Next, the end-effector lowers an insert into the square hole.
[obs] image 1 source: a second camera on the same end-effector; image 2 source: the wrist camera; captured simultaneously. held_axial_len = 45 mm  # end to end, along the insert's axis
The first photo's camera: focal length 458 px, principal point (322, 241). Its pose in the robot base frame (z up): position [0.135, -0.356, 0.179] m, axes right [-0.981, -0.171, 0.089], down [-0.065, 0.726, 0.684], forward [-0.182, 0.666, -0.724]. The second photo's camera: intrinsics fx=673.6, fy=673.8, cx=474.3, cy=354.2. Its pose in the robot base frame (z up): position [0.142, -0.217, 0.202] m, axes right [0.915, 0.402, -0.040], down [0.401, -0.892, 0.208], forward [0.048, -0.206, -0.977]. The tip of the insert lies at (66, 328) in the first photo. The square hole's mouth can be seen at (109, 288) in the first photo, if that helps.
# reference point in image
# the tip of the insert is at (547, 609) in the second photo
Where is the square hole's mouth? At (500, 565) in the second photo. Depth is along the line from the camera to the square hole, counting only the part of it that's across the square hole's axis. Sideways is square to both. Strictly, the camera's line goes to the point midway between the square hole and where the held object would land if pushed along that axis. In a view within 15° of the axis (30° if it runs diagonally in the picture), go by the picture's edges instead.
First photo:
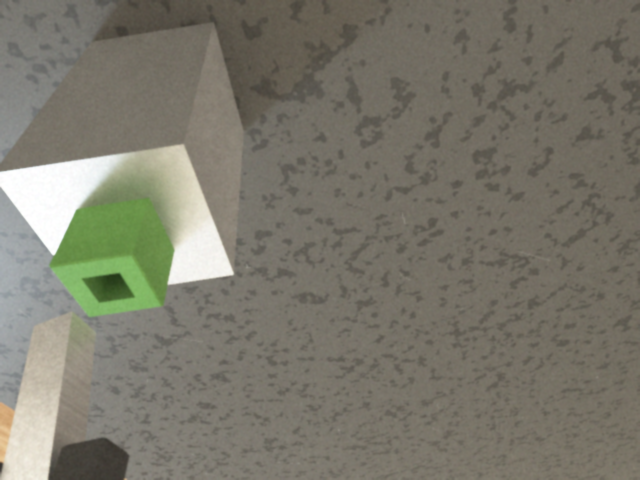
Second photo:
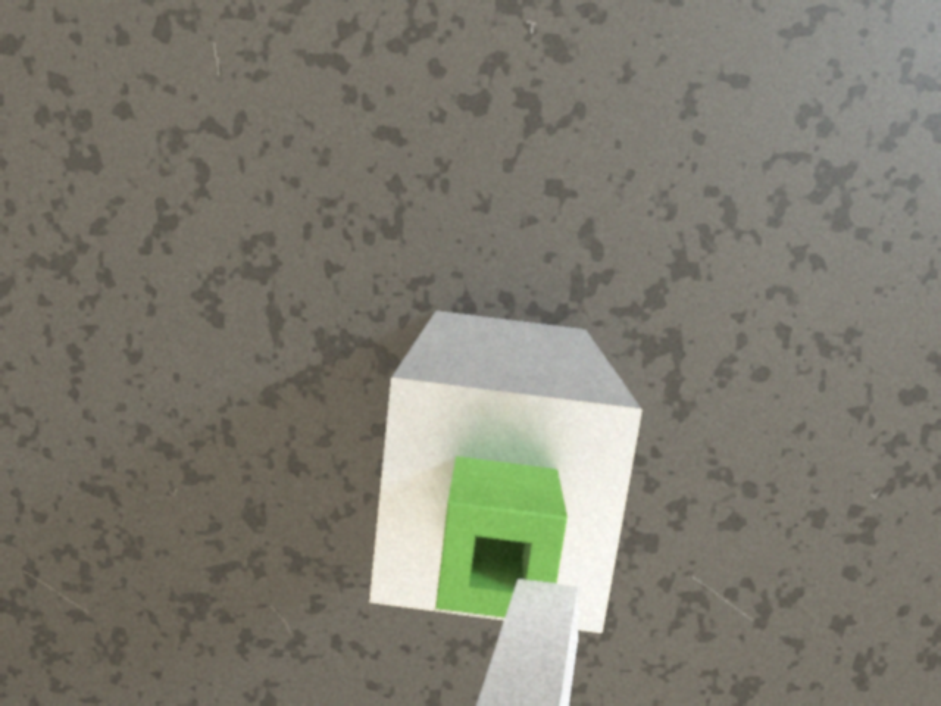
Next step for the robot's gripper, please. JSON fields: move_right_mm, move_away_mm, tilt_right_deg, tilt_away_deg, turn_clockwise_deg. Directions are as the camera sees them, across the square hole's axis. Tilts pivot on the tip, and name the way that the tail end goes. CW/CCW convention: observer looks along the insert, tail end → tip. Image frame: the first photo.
{"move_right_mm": 5.6, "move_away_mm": -4.0, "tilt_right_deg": -9, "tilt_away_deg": 6, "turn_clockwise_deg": 7}
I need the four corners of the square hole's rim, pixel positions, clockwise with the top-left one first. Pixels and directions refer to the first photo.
(81, 278), (119, 272), (135, 297), (99, 302)
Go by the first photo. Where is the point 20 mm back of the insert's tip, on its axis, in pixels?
(53, 412)
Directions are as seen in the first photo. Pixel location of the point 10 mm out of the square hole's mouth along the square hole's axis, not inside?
(97, 322)
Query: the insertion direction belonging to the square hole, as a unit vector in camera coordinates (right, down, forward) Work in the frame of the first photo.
[-0.09, -0.68, 0.72]
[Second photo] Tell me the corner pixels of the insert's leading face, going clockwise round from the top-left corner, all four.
(518, 578), (578, 585), (576, 641), (517, 633)
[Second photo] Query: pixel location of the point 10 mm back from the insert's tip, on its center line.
(538, 651)
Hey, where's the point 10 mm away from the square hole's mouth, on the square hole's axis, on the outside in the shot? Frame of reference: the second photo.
(499, 600)
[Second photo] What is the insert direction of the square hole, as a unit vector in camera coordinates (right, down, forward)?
[0.04, -0.21, 0.98]
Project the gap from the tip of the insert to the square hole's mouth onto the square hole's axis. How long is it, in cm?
1.0 cm
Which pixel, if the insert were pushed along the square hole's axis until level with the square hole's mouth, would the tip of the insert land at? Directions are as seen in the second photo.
(543, 571)
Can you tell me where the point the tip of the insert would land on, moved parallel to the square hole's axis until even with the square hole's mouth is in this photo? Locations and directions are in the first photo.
(80, 292)
